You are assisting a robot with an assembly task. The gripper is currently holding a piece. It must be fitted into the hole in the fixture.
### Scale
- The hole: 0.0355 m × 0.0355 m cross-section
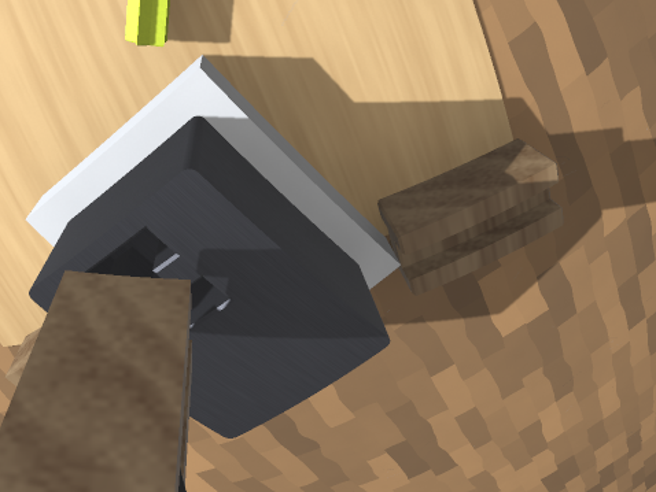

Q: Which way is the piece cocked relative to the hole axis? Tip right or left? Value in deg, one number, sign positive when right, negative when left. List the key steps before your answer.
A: Tip at (131, 317)
50 mm back along its center line: (101, 461)
If it were straight, that would be at (97, 453)
The difference has a component of 5.3 px right
At about 4.89 px/mm, that's 5.3 / 4.89 = 1.1 mm
Its rear end leans asin(1.1 / 50) = 1° that way, so its tip points left
Final answer: -1
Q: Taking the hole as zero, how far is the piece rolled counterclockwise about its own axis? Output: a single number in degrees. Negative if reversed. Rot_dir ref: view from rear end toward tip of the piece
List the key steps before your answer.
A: Across its tip, its midline runs from (77, 312) to (187, 320)
Matched to the hole, that would run from (96, 339) to (170, 292)
So it's rolled about 44° clockwise
Final answer: -44
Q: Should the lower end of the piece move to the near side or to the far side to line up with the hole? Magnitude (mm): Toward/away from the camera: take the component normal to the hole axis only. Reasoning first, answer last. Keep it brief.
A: Tip at (131, 317), hole at (147, 296)
Gap along the axis ≈ 16.2 mm
Pushed straight in, it lands at (139, 285)
Its miss has a component of 8.6 px to the near side
Scale that way ≈ 2.44 px/mm
Offset = 8.6 / 2.44 = 3.5 mm
Final answer: 3.5 mm to the far side
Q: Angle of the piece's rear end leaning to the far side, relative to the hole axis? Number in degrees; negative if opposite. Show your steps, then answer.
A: Tip at (131, 317)
50 mm back along its center line: (101, 461)
If it were straight, that would be at (97, 453)
The difference has a component of 7.3 px to the far side
At about 2.34 px/mm, that's 7.3 / 2.34 = 3.1 mm
Its rear end leans asin(3.1 / 50) = 4° that way, so its tip points to the near side
Final answer: 4
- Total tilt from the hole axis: 4°
